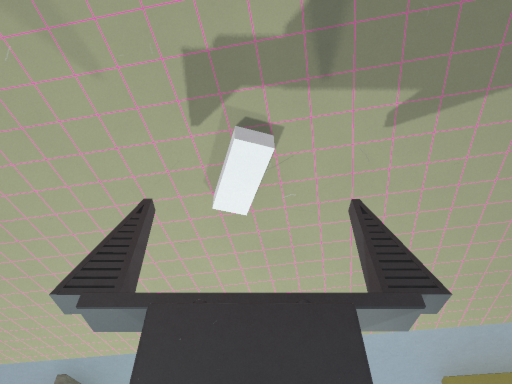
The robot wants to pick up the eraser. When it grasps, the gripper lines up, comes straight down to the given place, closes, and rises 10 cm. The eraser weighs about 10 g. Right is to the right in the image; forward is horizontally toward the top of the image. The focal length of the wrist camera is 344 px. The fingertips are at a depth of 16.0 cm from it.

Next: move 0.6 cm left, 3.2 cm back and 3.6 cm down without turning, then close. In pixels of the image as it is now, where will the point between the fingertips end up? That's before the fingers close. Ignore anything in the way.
(242, 199)

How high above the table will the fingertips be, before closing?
0.5 cm

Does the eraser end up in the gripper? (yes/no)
yes

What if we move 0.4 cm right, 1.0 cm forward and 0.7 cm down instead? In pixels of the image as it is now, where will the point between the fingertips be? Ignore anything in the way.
(260, 178)

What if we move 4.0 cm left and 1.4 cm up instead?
(160, 228)

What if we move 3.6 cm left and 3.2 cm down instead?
(184, 161)
